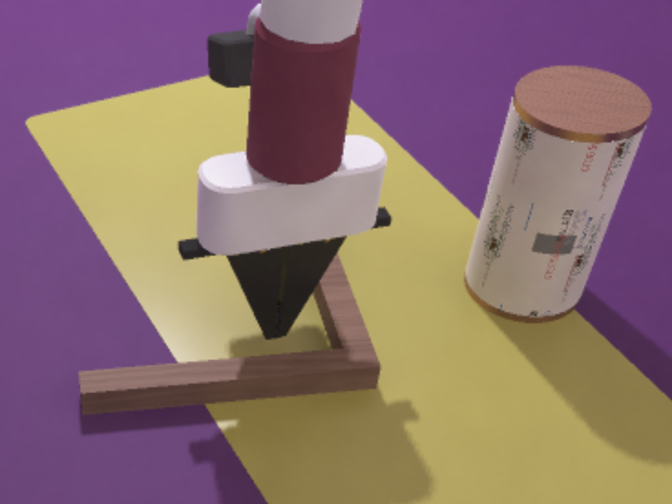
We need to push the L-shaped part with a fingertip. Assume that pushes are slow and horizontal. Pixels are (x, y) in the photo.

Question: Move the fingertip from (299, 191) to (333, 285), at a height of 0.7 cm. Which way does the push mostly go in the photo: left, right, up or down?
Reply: down

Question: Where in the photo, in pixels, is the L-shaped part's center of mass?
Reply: (273, 341)

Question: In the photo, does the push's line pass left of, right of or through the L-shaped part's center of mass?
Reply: Right of it

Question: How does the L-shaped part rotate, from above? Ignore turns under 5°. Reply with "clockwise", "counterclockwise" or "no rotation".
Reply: clockwise
